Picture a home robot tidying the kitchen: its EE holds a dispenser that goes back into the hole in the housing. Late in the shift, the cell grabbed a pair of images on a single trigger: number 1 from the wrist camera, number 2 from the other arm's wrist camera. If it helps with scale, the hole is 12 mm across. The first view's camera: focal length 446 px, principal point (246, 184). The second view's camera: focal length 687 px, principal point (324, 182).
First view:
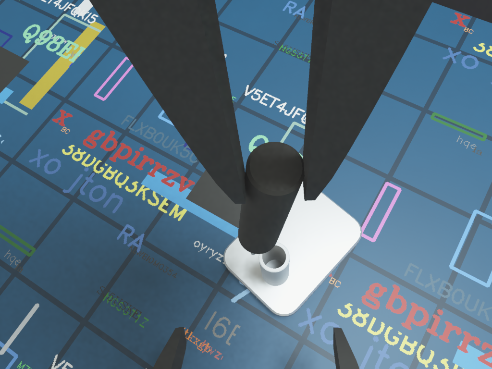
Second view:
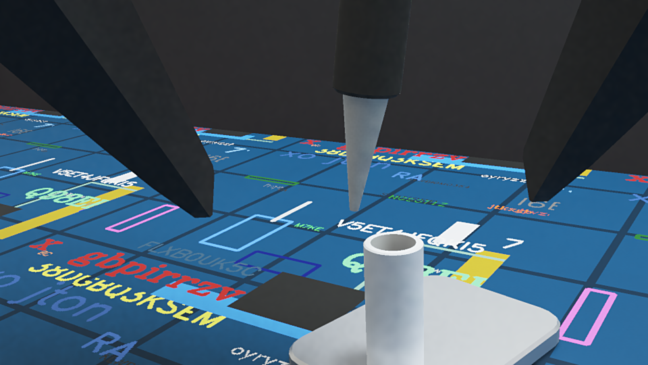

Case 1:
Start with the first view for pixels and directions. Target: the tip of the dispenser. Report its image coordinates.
(253, 252)
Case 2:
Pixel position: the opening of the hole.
(274, 256)
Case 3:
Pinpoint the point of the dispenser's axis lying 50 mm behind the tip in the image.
(261, 220)
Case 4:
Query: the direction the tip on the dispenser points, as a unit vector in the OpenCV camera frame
[-0.05, 0.39, 0.92]
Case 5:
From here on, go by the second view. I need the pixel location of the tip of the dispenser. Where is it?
(354, 209)
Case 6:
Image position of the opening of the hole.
(393, 242)
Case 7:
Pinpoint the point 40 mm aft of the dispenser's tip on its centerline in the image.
(369, 54)
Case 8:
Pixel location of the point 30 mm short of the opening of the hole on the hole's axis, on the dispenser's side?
(391, 130)
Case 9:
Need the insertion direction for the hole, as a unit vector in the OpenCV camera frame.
[0.04, 0.96, 0.29]
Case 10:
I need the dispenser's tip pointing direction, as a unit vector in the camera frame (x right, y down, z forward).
[-0.08, 0.95, 0.30]
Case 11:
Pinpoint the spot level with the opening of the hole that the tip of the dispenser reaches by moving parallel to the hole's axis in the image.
(355, 243)
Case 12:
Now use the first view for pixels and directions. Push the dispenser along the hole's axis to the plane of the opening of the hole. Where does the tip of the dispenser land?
(254, 257)
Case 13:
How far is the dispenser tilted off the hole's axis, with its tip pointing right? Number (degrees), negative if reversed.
-7
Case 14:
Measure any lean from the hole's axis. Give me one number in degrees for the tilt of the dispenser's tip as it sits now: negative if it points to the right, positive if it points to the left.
+7°
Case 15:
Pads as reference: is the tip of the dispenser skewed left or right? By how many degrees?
Left, 7°
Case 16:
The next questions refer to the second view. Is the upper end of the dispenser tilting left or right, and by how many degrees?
Right, 7 degrees
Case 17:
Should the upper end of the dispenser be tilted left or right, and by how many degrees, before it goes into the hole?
Left, 7 degrees
